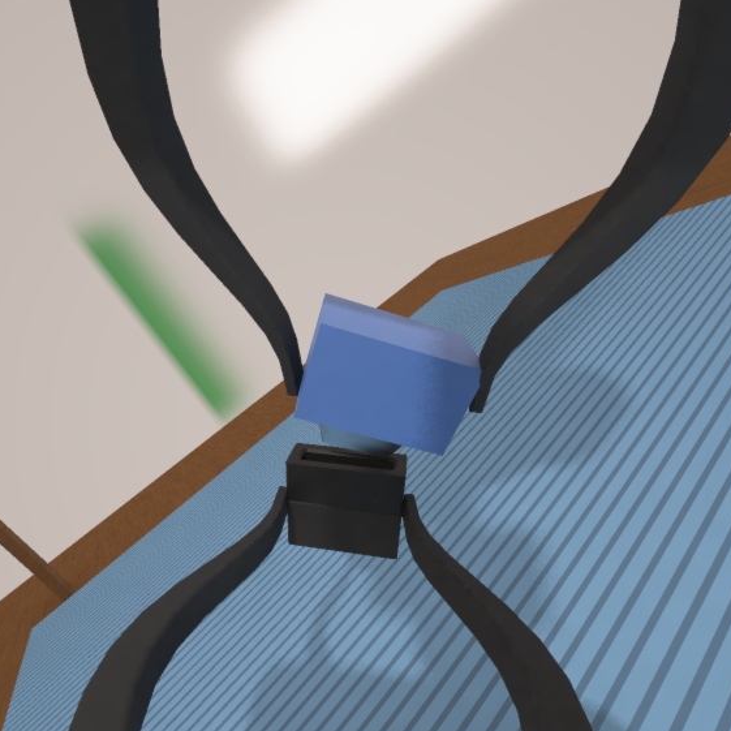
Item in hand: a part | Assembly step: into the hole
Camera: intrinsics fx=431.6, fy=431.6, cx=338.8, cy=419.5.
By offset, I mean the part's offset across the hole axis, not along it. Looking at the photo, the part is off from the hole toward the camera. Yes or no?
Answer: Yes
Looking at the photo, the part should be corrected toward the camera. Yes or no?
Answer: No
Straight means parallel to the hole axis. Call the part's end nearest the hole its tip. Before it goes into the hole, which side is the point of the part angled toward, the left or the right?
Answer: It's angled toward the left.
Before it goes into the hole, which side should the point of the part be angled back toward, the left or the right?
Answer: It should be angled back toward the right.
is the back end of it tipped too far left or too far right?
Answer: right
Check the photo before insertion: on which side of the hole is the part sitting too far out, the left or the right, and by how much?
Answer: The right, 2.4 mm
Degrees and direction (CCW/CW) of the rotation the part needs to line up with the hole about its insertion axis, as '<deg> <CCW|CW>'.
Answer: 10.2 CW
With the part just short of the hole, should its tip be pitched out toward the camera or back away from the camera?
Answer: Out toward the camera
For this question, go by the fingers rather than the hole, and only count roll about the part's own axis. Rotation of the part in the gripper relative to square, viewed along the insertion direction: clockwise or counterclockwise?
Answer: Counterclockwise
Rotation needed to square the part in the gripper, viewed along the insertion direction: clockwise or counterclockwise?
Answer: Clockwise
